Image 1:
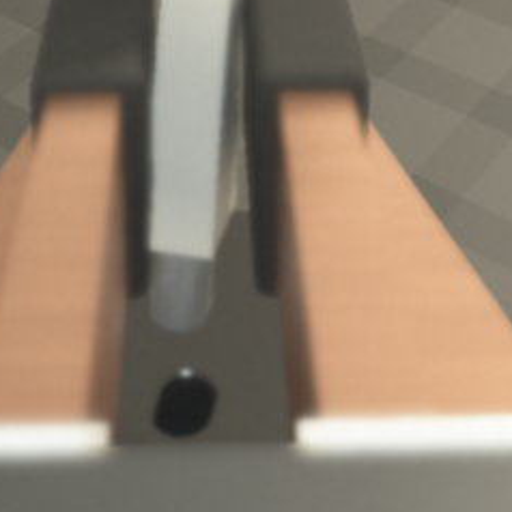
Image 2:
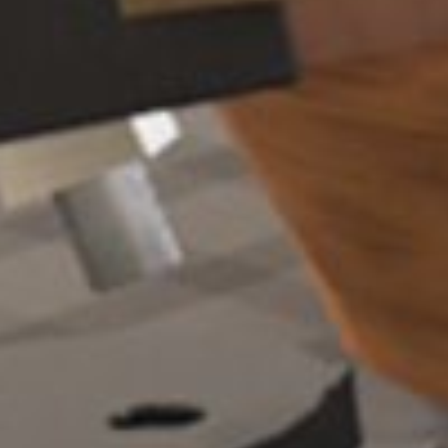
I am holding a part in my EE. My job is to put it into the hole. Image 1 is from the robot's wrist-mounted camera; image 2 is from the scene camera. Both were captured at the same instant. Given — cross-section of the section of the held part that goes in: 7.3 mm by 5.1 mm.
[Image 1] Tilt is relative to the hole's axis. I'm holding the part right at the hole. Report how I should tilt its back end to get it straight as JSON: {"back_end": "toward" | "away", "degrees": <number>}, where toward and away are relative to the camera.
{"back_end": "toward", "degrees": 15}
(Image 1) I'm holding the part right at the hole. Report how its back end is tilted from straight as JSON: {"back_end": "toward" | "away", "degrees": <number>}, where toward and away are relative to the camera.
{"back_end": "away", "degrees": 15}
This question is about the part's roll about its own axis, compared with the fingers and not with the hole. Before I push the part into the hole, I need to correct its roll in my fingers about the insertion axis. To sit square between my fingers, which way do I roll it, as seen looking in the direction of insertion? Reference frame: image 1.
Counterclockwise
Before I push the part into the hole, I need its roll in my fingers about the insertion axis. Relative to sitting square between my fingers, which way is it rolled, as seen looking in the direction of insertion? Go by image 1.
Clockwise
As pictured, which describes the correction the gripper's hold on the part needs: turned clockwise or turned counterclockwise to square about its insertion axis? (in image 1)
It needs to be turned counterclockwise.
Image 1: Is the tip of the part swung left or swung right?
It's swung left.
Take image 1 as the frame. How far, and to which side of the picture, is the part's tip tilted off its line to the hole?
7° to the left
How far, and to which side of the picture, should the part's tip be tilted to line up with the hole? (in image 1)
7° to the right
